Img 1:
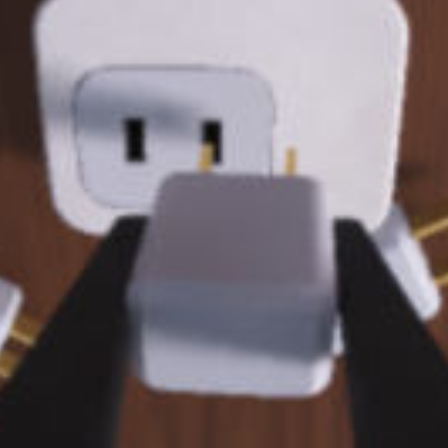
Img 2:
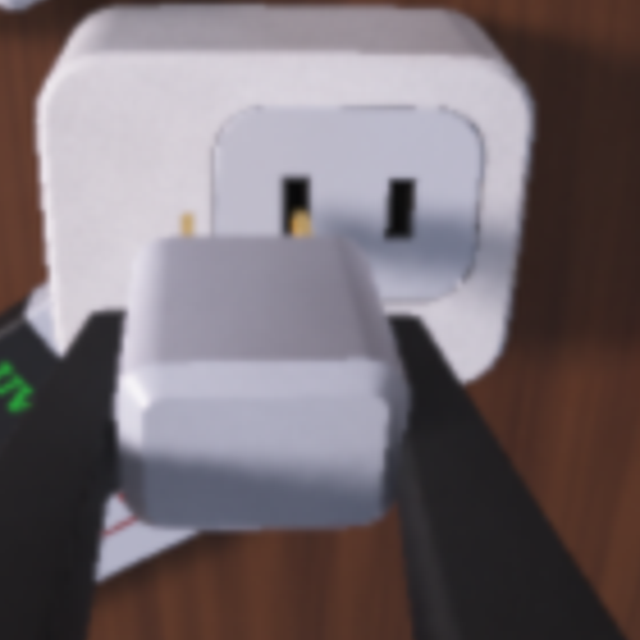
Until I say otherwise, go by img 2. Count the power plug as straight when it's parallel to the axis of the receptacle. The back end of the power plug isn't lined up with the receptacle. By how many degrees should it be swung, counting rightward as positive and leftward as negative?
-2°
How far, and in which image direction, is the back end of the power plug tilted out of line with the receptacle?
2° to the right
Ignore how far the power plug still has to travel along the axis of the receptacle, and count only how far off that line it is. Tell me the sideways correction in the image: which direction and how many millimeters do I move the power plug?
Right, 12.4 mm
